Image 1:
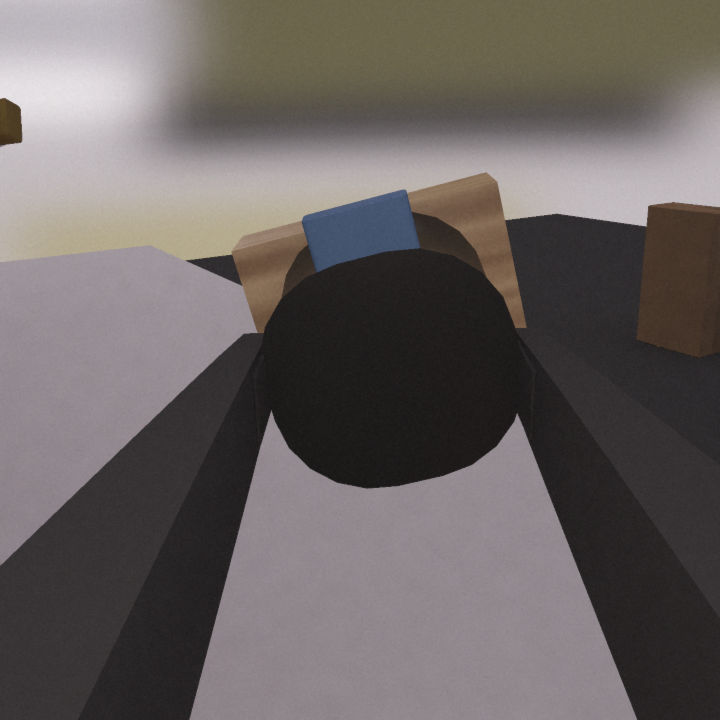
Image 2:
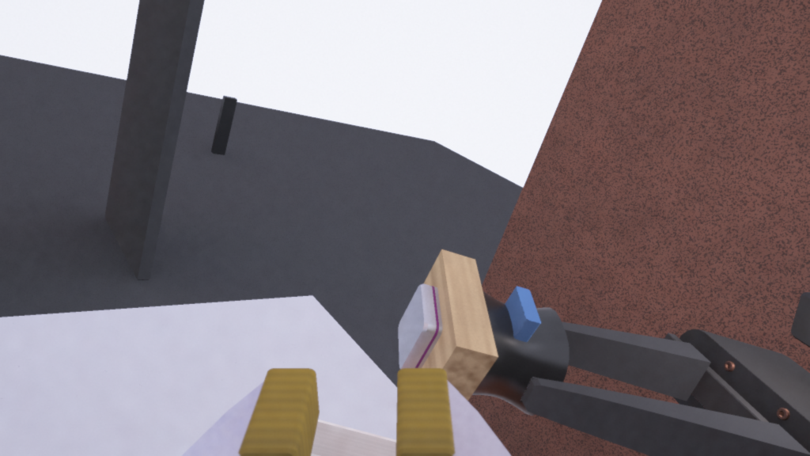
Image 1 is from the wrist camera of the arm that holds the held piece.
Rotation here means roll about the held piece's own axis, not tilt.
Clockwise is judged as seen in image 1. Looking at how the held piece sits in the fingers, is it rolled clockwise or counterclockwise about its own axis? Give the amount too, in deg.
13.4 deg counterclockwise
